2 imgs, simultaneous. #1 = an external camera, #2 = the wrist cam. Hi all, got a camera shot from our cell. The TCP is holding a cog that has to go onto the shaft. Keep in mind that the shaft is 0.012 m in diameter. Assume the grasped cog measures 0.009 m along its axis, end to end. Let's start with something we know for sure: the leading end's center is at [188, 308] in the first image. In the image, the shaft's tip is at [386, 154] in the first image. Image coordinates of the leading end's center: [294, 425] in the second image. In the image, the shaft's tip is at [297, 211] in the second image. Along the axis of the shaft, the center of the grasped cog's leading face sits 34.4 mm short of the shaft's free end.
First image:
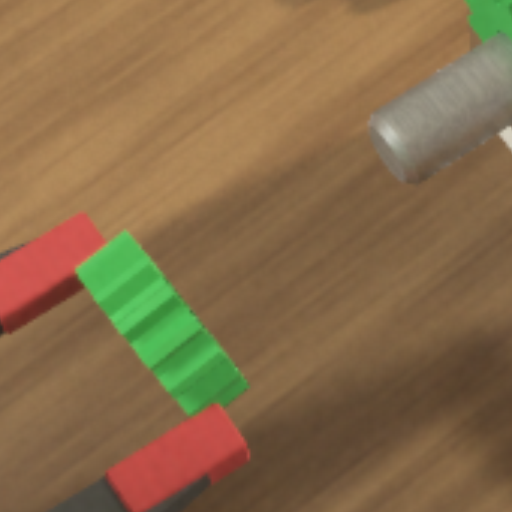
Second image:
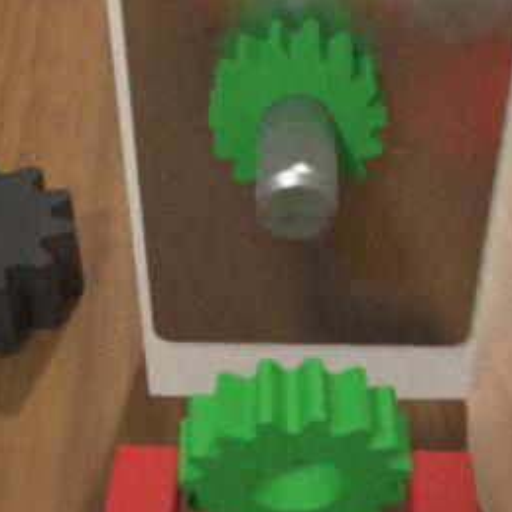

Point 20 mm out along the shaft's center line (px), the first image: [268, 229]
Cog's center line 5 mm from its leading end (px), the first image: [160, 330]
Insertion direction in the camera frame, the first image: [0.82, -0.54, 0.20]
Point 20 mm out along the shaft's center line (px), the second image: [296, 299]
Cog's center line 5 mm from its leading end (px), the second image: [295, 458]
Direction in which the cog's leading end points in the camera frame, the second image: [-0.06, -0.80, 0.59]
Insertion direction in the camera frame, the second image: [-0.03, -0.69, 0.72]
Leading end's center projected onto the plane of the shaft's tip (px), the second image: [295, 259]
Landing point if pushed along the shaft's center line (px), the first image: [389, 180]

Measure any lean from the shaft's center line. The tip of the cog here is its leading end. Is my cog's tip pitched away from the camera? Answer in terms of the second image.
No.

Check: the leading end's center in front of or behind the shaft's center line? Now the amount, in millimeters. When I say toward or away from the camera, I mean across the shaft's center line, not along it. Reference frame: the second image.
Behind, 8.6 mm

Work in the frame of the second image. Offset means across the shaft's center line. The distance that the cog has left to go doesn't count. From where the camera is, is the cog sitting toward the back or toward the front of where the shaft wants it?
back
